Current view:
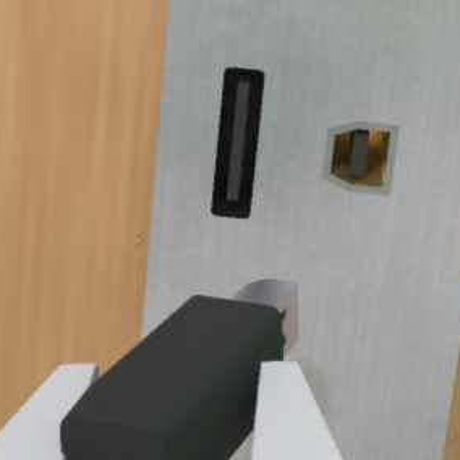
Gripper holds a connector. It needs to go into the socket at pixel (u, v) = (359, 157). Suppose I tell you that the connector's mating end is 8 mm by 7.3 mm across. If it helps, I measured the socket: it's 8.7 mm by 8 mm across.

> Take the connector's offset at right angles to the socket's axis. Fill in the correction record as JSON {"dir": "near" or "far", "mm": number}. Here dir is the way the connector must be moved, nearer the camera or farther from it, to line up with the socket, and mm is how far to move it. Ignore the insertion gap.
{"dir": "near", "mm": 12.6}

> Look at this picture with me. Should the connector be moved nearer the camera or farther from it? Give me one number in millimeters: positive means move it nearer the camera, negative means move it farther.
+12.6 mm

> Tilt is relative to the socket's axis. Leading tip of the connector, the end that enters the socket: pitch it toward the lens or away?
Toward the lens

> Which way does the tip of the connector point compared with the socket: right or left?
Right

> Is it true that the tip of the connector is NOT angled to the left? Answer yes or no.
yes

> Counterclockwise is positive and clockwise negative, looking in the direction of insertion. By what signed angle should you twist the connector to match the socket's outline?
-7°
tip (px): (273, 307)
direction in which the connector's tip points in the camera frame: [0.33, -0.17, 0.93]
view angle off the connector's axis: 32 degrees
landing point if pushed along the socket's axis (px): (279, 234)
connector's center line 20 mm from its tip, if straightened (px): (265, 391)
